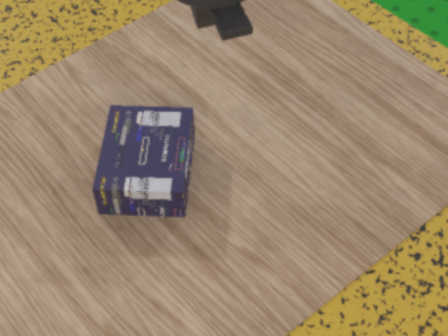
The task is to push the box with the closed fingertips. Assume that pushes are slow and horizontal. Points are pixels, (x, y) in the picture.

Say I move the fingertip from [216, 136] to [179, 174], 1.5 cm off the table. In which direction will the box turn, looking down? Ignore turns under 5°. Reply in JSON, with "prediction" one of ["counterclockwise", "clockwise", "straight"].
{"prediction": "clockwise"}
